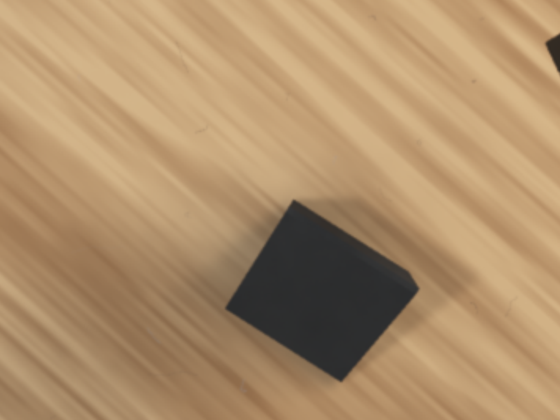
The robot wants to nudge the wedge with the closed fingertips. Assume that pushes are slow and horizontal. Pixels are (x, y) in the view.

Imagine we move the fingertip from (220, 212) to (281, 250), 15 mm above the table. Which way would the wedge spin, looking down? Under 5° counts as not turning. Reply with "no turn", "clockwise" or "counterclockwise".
no turn
